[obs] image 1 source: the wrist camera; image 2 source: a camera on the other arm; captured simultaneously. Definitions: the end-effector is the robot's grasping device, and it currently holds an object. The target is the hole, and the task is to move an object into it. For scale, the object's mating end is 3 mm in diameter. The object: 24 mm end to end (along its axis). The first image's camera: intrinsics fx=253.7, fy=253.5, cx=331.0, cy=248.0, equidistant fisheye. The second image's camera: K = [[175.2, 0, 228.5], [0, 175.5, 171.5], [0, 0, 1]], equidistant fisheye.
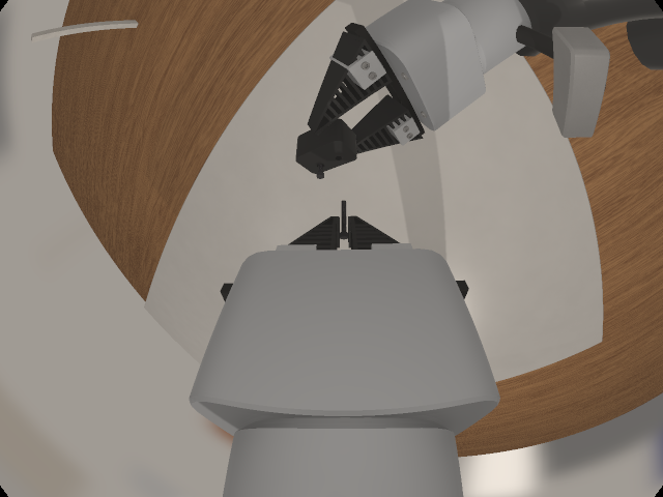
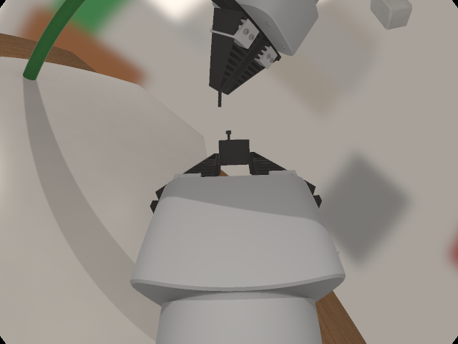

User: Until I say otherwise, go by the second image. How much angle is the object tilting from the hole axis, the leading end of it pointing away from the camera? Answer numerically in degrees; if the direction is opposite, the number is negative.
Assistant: 1

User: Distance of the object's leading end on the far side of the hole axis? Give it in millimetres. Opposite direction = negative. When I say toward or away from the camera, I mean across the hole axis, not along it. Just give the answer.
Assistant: 0.9
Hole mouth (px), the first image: (338, 158)
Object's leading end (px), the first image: (343, 201)
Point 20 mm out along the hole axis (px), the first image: (339, 185)
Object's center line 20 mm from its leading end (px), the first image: (343, 232)
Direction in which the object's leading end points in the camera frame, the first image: [0.02, -0.94, 0.33]
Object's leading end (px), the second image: (219, 106)
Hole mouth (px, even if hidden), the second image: (228, 140)
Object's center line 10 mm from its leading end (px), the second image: (219, 95)
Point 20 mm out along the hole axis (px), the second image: (227, 115)
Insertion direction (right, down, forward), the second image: [0.04, 0.99, 0.14]
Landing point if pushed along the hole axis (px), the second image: (220, 140)
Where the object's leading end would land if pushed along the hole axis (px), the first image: (342, 163)

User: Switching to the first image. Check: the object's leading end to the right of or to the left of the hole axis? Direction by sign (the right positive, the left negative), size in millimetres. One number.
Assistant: 2.6

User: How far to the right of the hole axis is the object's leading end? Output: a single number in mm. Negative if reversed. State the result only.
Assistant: 2.6
